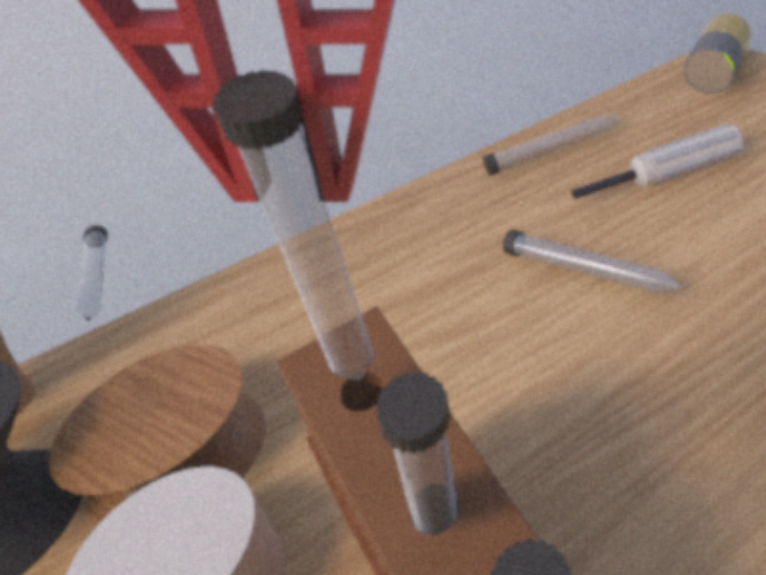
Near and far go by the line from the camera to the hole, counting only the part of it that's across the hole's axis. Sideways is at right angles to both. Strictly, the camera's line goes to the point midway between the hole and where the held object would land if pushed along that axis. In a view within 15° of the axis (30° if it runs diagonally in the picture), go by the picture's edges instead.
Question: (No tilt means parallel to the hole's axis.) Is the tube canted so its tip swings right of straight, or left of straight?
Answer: Right

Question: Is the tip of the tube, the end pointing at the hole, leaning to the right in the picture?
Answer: Yes
